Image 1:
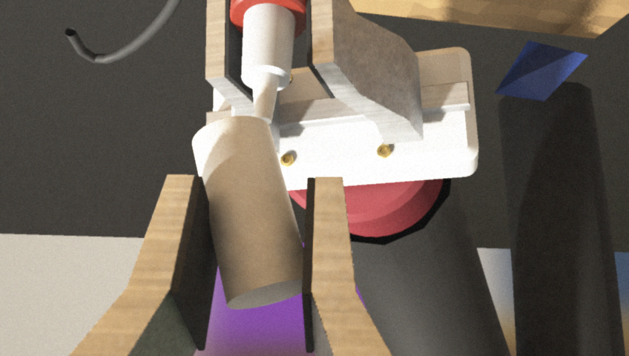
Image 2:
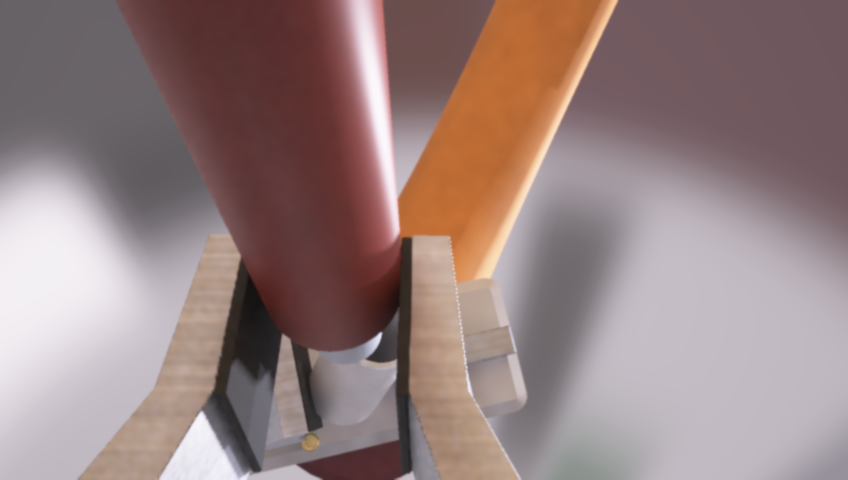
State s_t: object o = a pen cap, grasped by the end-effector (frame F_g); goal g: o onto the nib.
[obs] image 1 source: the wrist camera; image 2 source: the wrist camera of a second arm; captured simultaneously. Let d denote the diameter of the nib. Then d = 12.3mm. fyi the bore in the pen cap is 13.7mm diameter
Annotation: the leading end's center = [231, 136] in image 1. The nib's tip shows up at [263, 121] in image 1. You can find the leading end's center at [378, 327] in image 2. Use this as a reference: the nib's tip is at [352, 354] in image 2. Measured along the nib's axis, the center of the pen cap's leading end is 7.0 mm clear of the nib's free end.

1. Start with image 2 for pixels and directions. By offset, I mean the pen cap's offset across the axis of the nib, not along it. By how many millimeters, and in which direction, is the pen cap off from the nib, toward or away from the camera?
6.6 mm away from the camera

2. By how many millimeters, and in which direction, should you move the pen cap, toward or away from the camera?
6.6 mm toward the camera

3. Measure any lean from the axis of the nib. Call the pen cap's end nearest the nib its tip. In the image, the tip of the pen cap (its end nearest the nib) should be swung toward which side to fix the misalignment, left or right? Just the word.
left
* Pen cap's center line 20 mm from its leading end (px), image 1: [253, 226]
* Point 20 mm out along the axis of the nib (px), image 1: [257, 207]
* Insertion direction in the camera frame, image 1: [0.02, -0.93, 0.38]
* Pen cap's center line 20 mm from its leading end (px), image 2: [356, 367]
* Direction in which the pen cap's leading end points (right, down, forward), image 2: [0.28, -0.50, -0.82]
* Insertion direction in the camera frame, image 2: [-0.01, -0.47, -0.88]
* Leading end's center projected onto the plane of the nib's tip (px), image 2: [376, 312]
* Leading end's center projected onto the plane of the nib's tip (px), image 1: [234, 105]

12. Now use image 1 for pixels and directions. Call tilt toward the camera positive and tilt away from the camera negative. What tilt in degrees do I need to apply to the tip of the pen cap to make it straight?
+3.7°

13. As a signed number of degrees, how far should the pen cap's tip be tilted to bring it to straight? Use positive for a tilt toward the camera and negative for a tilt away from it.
+3.7°
